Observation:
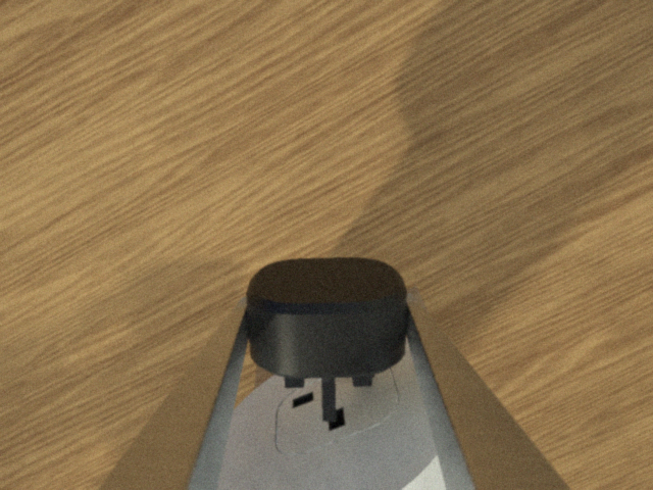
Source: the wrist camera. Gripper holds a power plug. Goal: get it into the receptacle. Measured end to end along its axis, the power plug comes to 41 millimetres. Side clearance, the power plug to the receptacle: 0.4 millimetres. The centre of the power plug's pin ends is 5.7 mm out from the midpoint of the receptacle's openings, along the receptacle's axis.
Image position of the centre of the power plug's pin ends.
(328, 400)
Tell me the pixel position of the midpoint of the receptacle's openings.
(334, 404)
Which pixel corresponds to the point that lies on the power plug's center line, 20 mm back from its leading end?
(327, 343)
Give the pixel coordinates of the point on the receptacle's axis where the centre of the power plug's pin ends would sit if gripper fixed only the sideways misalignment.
(327, 391)
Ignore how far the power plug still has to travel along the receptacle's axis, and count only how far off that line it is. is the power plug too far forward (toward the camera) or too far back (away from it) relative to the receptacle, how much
too far forward, 5.3 mm
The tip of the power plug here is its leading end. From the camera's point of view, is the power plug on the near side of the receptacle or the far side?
The near side.
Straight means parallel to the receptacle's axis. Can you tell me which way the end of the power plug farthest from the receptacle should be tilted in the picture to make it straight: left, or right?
Left
